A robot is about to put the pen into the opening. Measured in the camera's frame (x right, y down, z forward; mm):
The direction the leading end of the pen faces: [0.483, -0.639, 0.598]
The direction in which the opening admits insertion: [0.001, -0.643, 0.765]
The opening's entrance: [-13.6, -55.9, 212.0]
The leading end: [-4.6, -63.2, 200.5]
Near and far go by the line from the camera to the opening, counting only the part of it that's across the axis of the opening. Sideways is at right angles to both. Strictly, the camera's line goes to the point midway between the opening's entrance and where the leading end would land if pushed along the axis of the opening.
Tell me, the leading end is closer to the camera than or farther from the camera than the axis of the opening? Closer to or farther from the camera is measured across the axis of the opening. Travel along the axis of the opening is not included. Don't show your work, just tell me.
Closer
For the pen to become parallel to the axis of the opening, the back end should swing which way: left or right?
Right
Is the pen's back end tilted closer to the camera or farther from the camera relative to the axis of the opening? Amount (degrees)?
10 deg farther
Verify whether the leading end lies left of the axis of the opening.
No
